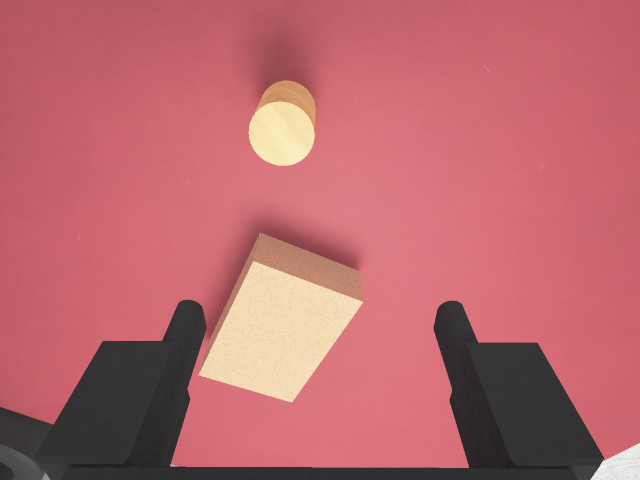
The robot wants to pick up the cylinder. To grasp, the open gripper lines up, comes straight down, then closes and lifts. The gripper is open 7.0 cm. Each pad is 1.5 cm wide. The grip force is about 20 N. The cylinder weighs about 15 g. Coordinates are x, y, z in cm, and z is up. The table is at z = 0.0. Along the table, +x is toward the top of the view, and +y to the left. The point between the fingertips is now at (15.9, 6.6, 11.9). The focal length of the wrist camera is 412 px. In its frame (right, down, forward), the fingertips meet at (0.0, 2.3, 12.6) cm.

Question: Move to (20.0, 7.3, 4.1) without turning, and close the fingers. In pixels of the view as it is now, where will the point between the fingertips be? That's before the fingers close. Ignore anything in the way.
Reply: (302, 109)

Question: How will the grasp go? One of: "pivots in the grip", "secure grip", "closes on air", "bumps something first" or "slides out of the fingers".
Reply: closes on air
